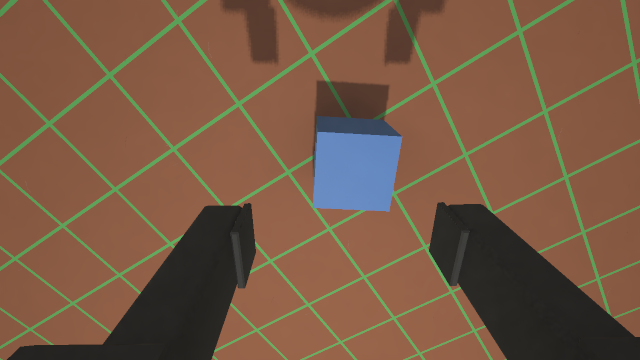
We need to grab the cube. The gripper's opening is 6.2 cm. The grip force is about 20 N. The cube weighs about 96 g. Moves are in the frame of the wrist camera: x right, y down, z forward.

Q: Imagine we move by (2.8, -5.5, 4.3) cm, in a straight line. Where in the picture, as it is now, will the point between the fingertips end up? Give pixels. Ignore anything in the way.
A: (393, 102)

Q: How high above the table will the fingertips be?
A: 5.9 cm

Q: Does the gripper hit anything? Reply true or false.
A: false

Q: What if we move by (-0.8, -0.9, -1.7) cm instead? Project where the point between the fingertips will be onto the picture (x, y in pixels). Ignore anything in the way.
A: (321, 205)

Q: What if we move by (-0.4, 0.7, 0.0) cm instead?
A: (333, 248)

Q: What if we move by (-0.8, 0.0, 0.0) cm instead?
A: (319, 227)

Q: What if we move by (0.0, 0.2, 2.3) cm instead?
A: (339, 223)

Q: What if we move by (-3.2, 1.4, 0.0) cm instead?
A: (251, 268)

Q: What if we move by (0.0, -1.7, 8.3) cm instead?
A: (332, 179)

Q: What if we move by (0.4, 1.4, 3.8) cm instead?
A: (346, 243)

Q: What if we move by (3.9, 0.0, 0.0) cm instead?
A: (455, 227)
